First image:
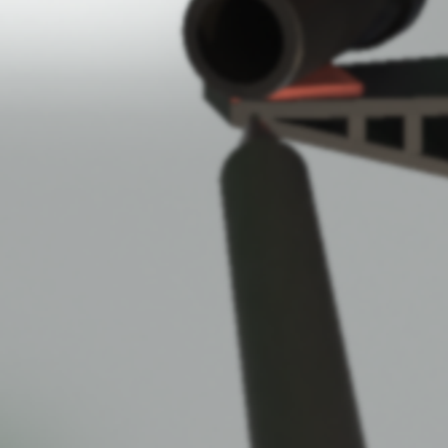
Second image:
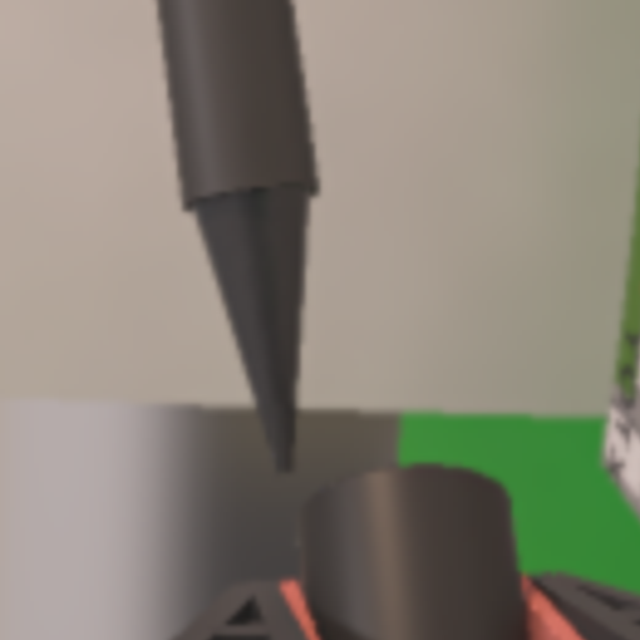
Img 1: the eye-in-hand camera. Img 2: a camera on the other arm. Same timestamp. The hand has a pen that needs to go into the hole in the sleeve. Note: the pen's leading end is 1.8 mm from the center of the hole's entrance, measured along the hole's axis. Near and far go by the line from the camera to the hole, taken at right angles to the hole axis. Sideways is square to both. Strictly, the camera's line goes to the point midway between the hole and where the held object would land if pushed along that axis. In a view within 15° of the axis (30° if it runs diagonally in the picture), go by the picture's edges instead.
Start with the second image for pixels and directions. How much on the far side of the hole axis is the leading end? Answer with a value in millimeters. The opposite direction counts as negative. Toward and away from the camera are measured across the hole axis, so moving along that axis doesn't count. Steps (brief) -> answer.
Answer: The second image: leading end at (284, 473), hole at (403, 508)
The first image: leading end at (254, 116), hole at (240, 38)
Let g be the gap along the axis, d the offset away from the second image's camera, and s the offset to the right in the second image
s ≈ -8.5 mm
In the second image it looks 3.4 mm out along the axis: 0.92 g - 0.4 d - 0.02 s = 3.4
In the first image it looks 2.7 mm out along the axis: 0.45 g + 0.69 d - 0.56 s = 2.7
Solving: g = 1.7 mm, d = -4.1 mm
So: -4.1
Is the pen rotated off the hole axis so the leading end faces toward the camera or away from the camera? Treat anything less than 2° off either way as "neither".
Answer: away
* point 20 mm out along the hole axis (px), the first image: (168, 73)
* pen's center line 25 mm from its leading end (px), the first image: (267, 197)
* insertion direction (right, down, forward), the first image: [0.33, -0.26, 0.91]
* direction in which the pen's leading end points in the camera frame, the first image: [-0.13, -0.39, 0.91]
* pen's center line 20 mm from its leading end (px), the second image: (251, 199)
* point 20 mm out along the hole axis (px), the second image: (378, 281)
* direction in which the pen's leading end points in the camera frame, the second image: [0.12, 0.99, -0.07]
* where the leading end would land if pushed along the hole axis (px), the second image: (286, 495)
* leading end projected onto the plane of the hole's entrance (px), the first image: (260, 113)
